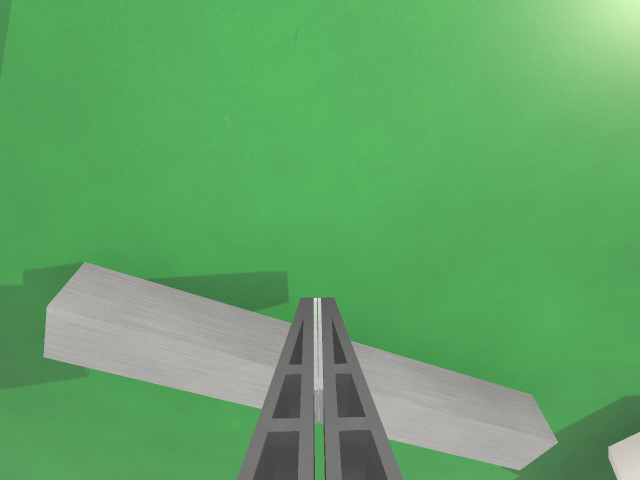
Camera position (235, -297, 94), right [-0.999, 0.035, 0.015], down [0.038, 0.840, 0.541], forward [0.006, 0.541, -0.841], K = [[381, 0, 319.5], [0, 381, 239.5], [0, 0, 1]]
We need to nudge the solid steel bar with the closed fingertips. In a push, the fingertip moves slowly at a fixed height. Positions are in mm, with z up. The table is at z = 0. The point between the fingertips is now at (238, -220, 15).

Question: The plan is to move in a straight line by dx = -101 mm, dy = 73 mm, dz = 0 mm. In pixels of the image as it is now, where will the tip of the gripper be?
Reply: (587, 443)

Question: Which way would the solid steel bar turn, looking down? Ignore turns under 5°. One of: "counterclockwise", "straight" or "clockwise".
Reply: straight
